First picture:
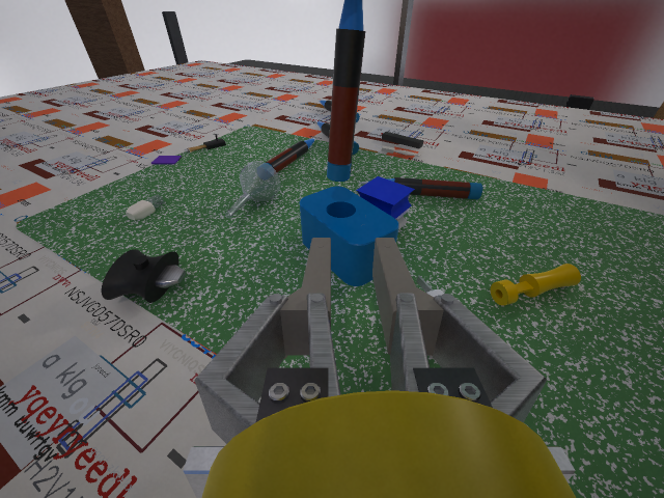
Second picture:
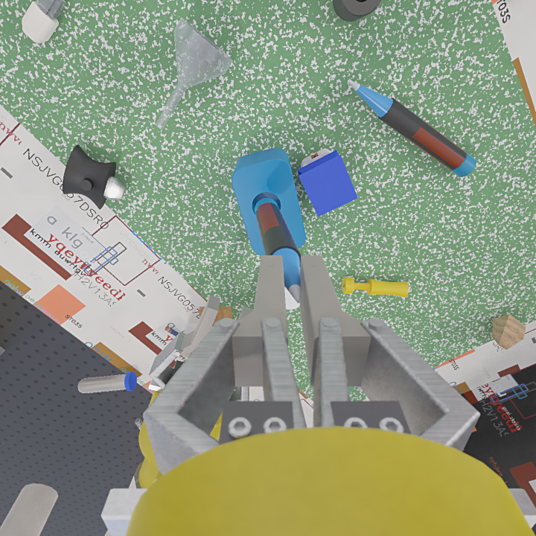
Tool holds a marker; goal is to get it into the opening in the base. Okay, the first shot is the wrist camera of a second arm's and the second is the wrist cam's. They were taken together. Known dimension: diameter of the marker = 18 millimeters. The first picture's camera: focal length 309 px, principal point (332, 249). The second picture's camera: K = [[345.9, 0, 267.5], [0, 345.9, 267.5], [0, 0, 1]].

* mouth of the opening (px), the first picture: (340, 209)
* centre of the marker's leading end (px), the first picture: (338, 177)
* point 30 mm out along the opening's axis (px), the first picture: (341, 175)
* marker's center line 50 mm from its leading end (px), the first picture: (344, 108)
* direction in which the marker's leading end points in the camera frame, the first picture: [-0.07, 0.83, 0.55]
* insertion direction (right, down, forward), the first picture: [0.00, 0.77, 0.64]
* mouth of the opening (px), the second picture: (266, 206)
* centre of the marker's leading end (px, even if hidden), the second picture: (266, 209)
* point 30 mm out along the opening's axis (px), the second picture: (266, 220)
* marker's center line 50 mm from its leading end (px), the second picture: (274, 232)
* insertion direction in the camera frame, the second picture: [0.00, -0.51, 0.86]
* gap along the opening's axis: 24.9 mm
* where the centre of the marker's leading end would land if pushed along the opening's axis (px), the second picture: (266, 198)
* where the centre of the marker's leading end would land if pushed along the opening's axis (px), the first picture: (337, 205)

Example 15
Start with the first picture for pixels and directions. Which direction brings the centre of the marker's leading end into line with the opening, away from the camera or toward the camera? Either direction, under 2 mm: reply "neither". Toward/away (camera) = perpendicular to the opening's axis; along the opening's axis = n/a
toward

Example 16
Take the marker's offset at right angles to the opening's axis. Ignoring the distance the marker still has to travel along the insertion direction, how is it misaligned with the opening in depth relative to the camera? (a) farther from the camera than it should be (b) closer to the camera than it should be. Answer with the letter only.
a

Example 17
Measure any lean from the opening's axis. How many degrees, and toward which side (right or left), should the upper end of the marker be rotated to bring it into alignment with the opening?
4.0° to the left

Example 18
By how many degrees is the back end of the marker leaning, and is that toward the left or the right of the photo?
4.0°, toward the right.

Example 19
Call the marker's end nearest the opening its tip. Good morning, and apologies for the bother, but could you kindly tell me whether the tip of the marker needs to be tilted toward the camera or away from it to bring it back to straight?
Away

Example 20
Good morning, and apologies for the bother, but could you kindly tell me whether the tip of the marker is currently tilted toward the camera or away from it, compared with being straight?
Toward

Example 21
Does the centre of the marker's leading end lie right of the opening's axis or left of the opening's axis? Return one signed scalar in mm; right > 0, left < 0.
-2.7

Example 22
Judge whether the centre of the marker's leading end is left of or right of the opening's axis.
left

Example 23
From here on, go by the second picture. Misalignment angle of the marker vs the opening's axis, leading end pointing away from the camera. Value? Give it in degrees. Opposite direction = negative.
4.1

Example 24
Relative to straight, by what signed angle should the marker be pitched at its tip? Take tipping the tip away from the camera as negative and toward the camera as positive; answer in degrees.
+4.1°
